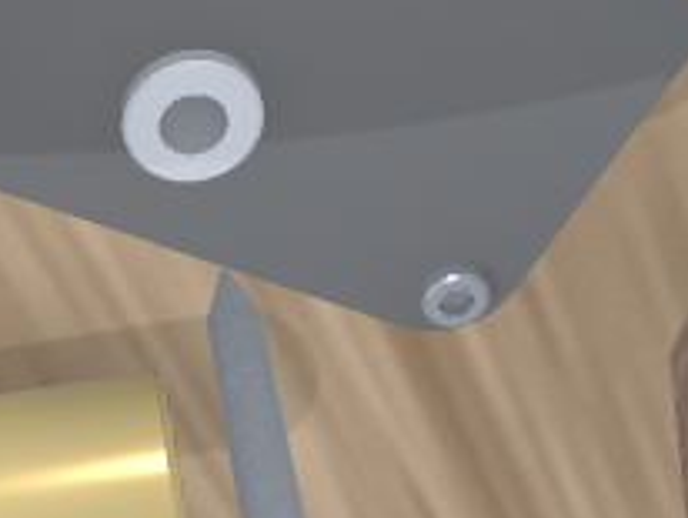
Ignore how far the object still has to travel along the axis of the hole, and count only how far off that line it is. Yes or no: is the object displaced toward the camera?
Yes

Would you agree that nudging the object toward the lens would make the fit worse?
Yes

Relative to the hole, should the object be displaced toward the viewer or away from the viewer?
Away from the viewer
